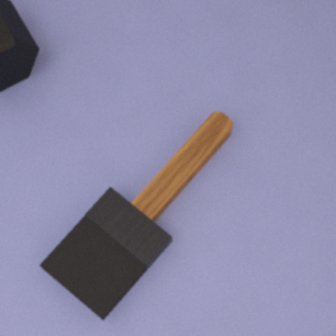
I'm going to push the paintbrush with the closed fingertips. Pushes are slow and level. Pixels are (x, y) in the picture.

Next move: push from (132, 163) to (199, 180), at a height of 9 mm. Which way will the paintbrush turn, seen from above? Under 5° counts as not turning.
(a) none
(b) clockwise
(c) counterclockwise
b
